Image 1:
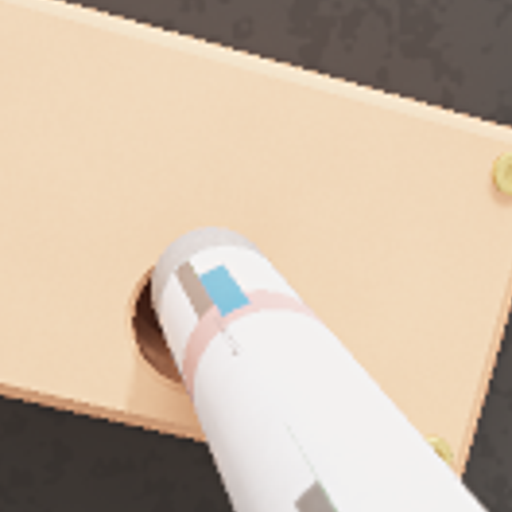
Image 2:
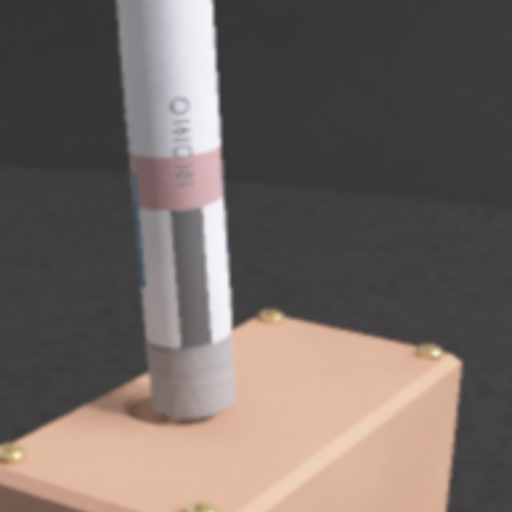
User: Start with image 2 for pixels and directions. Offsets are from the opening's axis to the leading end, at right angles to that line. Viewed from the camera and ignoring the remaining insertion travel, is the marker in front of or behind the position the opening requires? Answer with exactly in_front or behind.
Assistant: in_front
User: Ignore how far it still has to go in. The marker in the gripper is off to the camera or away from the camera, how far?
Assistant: To the camera, 3.2 mm.
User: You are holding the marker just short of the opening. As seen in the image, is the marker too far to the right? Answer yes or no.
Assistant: Yes
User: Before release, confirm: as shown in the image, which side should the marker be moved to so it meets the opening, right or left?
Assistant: Left
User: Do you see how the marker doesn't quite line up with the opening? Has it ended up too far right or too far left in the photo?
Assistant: It's ended up too far right.
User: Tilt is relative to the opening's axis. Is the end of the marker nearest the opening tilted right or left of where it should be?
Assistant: right
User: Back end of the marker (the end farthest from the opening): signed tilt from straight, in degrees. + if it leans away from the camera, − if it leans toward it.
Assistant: -2°
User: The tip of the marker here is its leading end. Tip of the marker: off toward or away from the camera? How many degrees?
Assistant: Away, 2°
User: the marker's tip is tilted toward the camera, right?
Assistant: no
